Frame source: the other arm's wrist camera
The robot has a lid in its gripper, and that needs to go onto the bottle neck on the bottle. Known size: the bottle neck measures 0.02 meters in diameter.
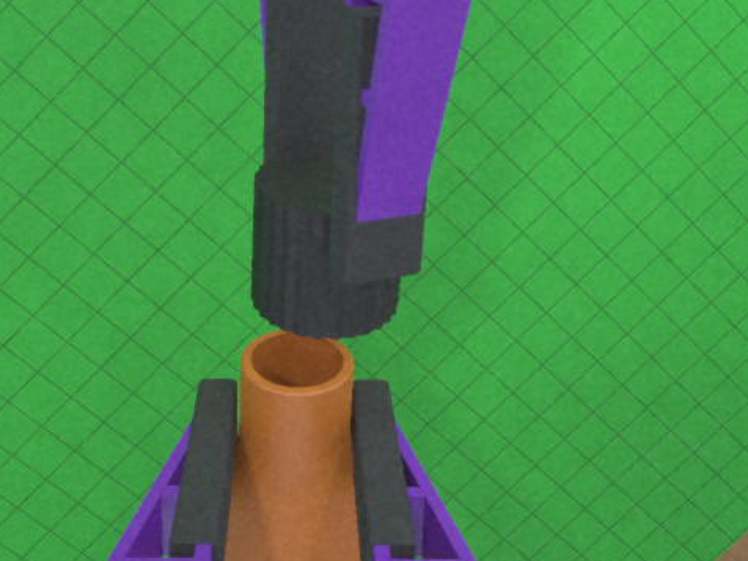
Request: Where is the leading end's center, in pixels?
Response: (324, 296)

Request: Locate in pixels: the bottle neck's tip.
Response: (297, 359)

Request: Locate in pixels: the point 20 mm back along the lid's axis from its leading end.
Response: (330, 193)

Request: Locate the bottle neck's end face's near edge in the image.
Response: (294, 394)

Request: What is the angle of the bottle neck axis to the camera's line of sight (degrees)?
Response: 56°

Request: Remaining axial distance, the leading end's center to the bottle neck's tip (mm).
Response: 10.5 mm

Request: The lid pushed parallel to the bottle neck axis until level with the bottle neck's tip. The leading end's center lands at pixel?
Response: (322, 348)

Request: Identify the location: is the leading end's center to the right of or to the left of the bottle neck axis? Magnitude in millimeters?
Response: right, 4.4 mm

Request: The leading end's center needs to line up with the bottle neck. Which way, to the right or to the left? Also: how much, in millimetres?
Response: left, 4.4 mm

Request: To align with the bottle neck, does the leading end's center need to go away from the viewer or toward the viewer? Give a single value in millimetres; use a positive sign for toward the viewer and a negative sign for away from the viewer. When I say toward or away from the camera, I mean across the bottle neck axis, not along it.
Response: +3.5

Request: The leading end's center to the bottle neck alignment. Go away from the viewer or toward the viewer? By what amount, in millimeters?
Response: toward, 3.5 mm

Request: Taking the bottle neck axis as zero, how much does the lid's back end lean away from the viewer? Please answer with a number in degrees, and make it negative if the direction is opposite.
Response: -1
